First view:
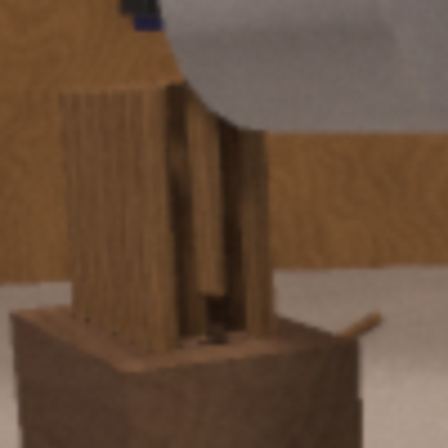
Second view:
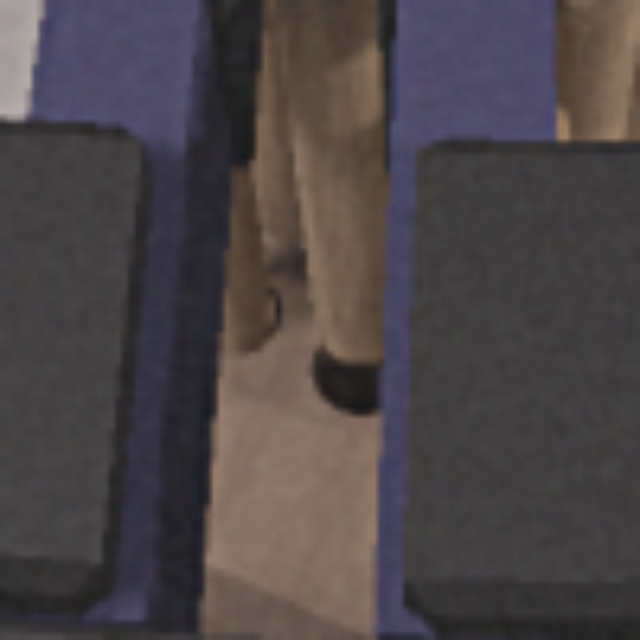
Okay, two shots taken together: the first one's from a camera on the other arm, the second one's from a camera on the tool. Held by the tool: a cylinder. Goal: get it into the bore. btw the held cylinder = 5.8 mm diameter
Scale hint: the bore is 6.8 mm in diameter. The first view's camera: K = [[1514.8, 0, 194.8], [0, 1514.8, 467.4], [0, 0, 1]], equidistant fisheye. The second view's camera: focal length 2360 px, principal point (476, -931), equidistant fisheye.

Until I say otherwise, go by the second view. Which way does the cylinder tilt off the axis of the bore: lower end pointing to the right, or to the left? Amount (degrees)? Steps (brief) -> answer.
Lower end at (361, 326)
30 mm back along its center line: (345, 135)
If it were straight, that would be at (345, 135)
The difference has a component of 0.0 px to the right
At about 18.64 px/mm, that's 0.0 / 18.64 = 0.0 mm
Its upper end leans asin(0.0 / 30) = 0° that way
Final answer: 0°
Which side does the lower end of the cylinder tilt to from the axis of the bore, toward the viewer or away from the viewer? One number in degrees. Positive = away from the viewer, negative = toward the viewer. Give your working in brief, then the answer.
Lower end at (361, 326)
30 mm back along its center line: (345, 135)
If it were straight, that would be at (345, 135)
The difference has a component of 0.0 px toward the viewer
At about 16.32 px/mm, that's 0.0 / 16.32 = 0.0 mm
Its upper end leans asin(0.0 / 30) = 0° that way
Final answer: 0
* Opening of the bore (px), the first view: (213, 341)
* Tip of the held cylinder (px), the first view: (211, 296)
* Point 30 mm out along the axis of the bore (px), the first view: (204, 182)
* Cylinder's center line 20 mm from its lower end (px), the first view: (205, 189)
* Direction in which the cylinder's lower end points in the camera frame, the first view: [0.06, 0.96, 0.26]
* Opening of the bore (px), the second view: (361, 370)
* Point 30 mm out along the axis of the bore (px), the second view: (346, 199)
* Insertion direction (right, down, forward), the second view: [-0.01, 0.78, 0.63]
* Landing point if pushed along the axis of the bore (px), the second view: (364, 369)
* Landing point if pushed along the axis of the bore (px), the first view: (214, 341)
